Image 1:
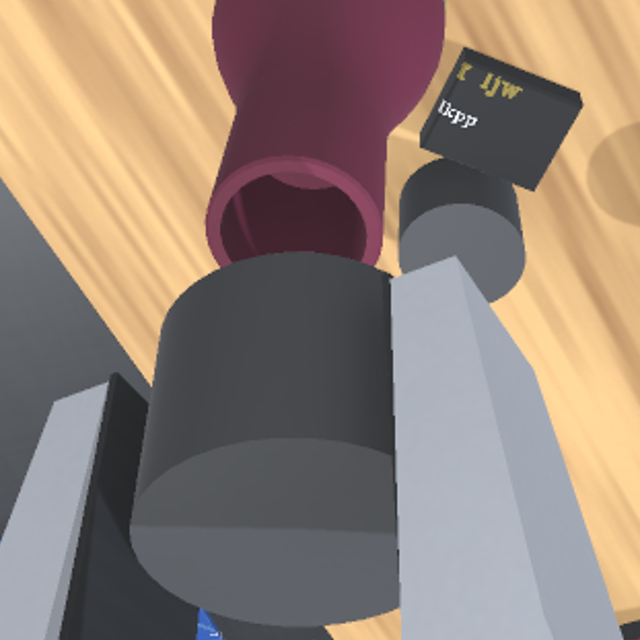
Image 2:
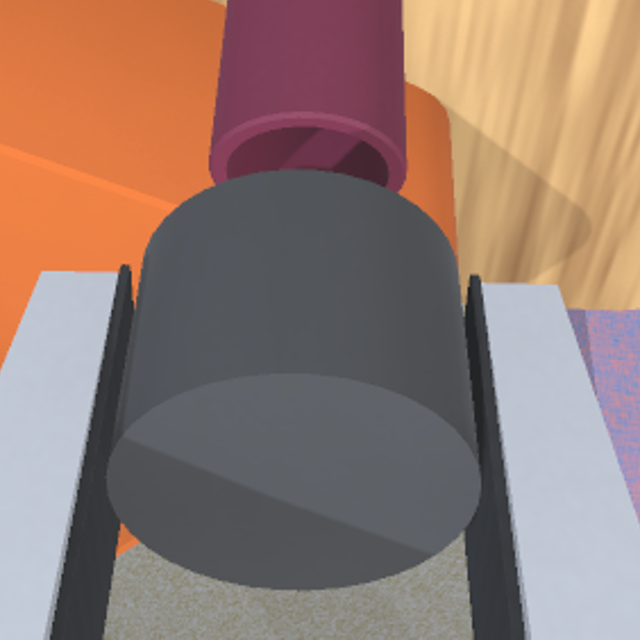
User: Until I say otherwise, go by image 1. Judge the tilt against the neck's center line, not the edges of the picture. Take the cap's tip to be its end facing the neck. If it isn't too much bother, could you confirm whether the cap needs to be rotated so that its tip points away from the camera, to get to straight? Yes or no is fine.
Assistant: Yes
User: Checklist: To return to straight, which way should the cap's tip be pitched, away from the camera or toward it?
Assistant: The tip should be pitched 9.4° away from the camera.
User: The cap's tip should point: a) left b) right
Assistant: b
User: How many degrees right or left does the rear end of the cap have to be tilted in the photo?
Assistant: 5.6° left.
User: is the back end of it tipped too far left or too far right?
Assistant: right
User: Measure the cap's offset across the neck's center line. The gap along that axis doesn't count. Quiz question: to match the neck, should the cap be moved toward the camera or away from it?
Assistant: Toward it
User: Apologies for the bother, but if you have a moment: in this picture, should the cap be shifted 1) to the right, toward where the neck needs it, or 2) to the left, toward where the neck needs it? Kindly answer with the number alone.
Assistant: 2
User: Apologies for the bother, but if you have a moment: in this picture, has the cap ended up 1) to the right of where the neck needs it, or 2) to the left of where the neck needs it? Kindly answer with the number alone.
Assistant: 1
